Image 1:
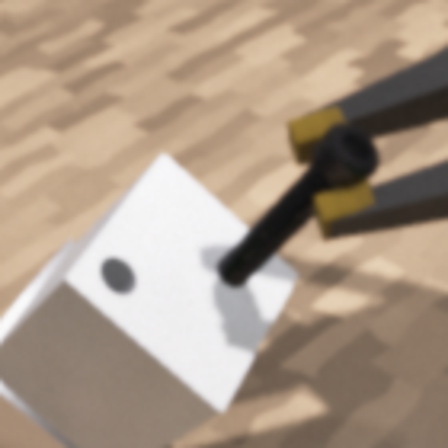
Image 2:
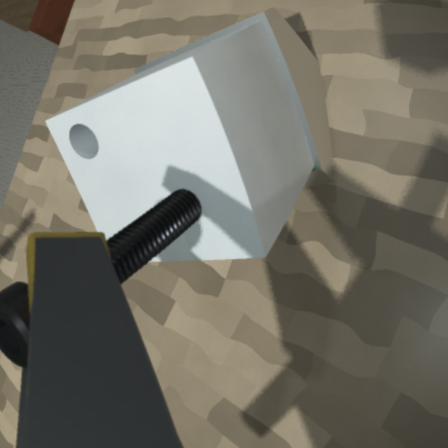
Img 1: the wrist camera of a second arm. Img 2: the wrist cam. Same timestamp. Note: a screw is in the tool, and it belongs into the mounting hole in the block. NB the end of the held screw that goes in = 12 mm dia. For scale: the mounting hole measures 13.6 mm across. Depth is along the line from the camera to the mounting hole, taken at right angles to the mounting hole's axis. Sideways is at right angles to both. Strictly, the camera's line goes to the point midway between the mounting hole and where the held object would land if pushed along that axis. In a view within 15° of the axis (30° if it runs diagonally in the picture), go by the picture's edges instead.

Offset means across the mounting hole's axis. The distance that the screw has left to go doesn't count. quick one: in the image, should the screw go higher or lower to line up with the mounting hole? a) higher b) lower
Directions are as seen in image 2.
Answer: a
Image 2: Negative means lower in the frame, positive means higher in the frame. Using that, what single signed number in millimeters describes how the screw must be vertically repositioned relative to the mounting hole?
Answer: +37.7 mm
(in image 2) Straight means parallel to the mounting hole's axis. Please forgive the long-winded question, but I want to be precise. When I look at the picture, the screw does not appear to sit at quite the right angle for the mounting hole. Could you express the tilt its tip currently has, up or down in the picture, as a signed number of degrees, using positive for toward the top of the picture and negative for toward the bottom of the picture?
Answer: -5°
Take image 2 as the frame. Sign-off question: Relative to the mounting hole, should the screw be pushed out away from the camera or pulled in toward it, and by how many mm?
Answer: Out away from the camera, 21.2 mm
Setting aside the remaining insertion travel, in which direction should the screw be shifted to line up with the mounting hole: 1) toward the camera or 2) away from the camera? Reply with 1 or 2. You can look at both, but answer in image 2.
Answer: 2
